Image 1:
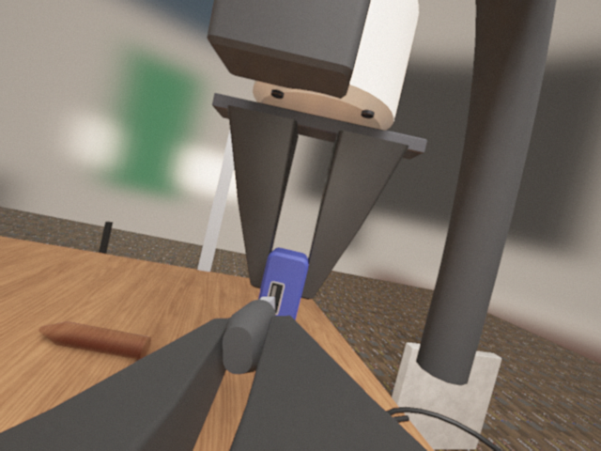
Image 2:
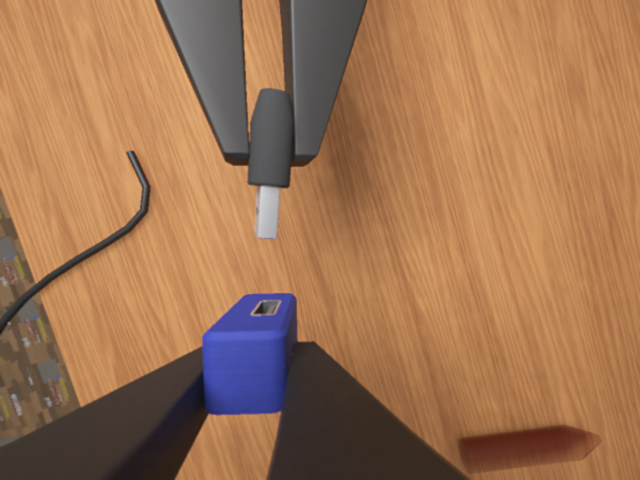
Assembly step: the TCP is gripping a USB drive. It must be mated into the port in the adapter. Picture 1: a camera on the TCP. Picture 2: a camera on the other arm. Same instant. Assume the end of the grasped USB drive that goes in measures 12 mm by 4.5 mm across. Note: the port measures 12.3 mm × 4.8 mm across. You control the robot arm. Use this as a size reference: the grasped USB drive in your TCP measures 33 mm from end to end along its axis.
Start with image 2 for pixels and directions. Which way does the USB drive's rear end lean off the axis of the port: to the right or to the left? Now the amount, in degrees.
5 degrees right
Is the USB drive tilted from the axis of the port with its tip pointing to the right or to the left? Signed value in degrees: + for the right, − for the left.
-5
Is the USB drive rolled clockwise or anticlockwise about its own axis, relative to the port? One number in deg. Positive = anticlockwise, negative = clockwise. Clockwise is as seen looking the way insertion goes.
16
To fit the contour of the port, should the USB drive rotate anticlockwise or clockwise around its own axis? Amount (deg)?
16 degrees clockwise
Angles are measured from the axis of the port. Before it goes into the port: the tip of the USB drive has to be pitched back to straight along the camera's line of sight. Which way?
Toward the lens
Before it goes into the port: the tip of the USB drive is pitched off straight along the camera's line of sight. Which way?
Away from the lens
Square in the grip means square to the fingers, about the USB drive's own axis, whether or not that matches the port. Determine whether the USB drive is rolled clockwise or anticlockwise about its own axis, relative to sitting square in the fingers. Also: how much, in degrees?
0 degrees
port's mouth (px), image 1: [274, 298]
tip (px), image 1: [268, 314]
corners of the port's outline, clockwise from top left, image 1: [272, 282], [283, 284], [276, 313], [265, 311]
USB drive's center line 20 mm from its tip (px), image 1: [252, 332]
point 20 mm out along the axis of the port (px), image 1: [268, 316]
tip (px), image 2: [264, 235]
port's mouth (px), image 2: [267, 307]
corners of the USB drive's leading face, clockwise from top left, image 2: [254, 231], [271, 232], [277, 239], [257, 238]
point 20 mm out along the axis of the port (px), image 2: [264, 228]
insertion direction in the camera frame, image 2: [0.02, 1.00, 0.05]
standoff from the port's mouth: 18.3 mm
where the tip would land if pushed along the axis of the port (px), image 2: [267, 307]
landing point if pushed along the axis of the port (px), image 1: [274, 298]
